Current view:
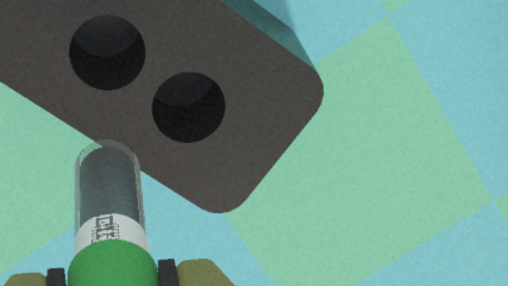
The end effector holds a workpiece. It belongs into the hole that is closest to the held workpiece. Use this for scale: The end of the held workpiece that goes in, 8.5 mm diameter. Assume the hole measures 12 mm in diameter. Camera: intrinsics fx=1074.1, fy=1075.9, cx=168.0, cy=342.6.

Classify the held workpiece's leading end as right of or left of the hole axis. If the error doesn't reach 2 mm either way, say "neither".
neither
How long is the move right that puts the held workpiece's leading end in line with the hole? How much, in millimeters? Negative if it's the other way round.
1.2
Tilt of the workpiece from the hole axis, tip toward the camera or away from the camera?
toward
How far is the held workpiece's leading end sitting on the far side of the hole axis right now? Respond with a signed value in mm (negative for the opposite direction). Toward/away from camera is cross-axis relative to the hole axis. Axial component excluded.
3.4
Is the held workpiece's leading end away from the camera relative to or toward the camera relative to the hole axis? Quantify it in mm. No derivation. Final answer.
away, 3.4 mm
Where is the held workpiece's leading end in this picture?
(106, 166)
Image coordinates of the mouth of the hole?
(107, 53)
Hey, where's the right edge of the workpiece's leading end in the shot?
(136, 164)
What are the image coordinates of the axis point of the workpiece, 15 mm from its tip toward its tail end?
(110, 227)
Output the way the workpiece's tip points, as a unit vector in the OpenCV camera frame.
[-0.07, -0.62, 0.78]
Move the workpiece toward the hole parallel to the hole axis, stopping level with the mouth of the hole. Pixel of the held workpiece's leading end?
(101, 74)
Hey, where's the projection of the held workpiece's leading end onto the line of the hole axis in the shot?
(114, 141)
